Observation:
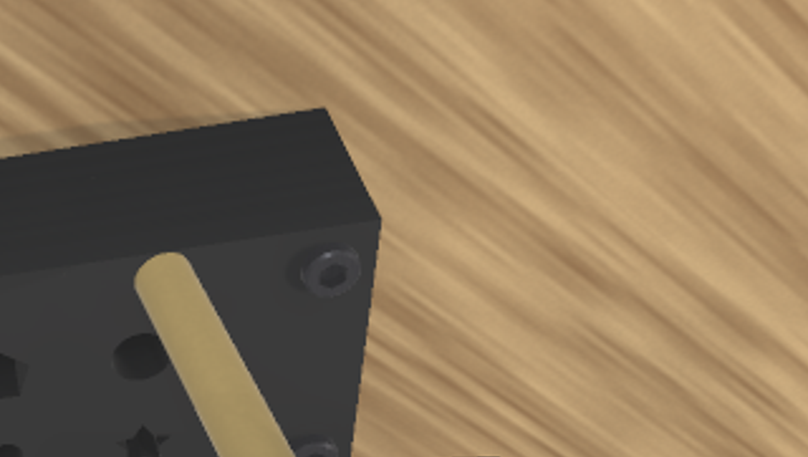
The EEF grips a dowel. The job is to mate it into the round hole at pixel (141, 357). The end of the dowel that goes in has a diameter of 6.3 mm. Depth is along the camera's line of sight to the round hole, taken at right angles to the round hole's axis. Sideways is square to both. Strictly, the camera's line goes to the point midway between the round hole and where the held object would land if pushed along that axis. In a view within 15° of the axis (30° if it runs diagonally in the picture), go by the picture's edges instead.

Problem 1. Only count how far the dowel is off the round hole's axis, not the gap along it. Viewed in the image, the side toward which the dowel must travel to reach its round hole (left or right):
Left

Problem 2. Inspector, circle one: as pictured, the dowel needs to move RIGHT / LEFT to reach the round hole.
Left

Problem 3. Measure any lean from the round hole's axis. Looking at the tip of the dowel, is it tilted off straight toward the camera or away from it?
Toward

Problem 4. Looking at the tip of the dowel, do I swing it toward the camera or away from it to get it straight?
Away

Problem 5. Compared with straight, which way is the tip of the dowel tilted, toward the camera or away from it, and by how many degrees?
Toward the camera, 6°

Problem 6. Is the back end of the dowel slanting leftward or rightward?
It slants rightward.

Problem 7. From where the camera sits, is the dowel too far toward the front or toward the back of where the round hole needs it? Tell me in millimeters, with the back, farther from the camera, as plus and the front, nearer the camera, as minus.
-18.3 mm
